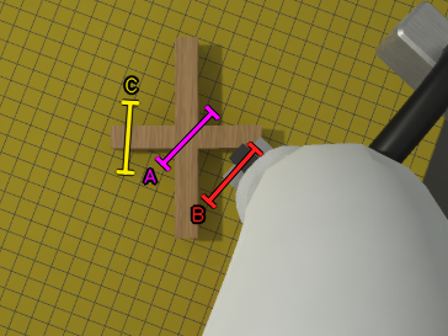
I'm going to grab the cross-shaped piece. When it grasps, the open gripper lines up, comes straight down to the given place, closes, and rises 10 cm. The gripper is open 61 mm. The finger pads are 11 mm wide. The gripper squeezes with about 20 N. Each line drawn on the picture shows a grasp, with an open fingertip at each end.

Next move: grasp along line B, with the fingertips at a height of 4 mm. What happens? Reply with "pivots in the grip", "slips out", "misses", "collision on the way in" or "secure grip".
collision on the way in
